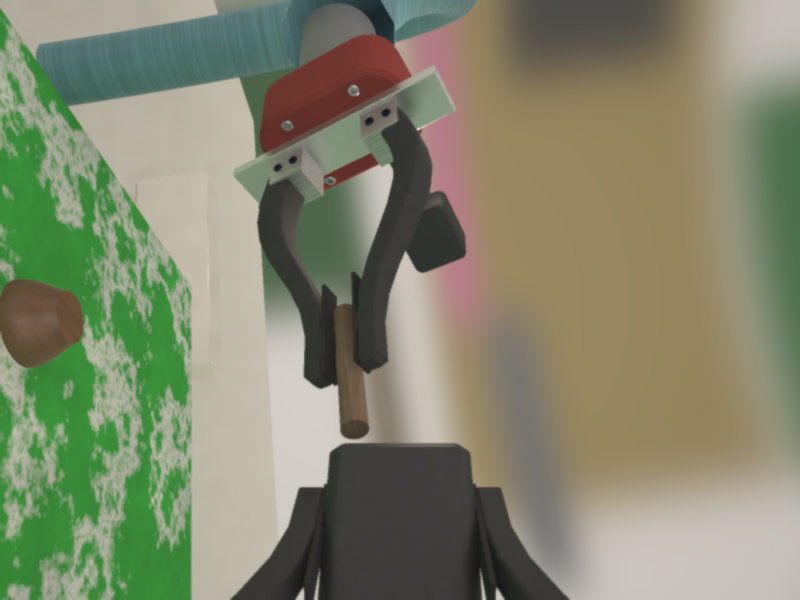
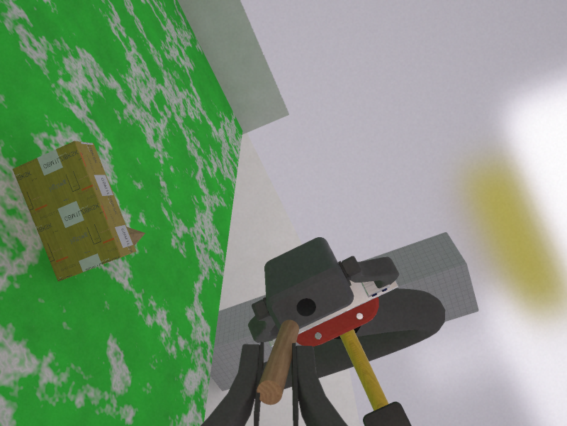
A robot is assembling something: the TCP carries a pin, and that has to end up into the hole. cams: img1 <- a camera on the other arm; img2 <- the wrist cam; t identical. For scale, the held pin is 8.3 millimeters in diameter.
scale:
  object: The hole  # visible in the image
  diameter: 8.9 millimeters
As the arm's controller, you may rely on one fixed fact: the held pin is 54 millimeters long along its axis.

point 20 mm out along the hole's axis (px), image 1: (391, 395)
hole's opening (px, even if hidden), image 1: (390, 455)
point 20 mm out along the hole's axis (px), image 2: (311, 329)
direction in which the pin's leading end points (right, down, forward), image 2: [0.13, -0.12, 0.98]
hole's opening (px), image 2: (306, 307)
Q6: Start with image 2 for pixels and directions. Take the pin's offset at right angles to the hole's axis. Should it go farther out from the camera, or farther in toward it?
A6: Farther in toward the camera, 5.3 mm.
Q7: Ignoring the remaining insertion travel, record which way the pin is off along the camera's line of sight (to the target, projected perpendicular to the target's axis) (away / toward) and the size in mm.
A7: Away, 5.3 mm
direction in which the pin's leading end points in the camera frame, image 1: [0.12, 0.60, -0.79]
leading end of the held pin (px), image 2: (289, 328)
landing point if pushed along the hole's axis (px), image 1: (353, 451)
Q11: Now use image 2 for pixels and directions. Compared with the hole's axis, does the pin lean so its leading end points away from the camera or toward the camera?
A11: away
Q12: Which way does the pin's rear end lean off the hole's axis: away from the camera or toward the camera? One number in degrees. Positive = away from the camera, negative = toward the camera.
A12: -9
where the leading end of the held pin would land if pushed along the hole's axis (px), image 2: (288, 321)
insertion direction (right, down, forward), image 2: [-0.06, -0.25, 0.97]
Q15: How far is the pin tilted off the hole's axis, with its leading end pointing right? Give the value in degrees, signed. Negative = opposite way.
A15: +10
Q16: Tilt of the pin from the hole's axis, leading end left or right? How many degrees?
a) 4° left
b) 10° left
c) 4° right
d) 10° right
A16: d
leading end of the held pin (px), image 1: (354, 429)
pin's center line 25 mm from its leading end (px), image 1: (350, 369)
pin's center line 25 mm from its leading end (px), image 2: (282, 353)
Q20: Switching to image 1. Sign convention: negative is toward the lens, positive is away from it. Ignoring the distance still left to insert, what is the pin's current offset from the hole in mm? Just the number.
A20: -2.2
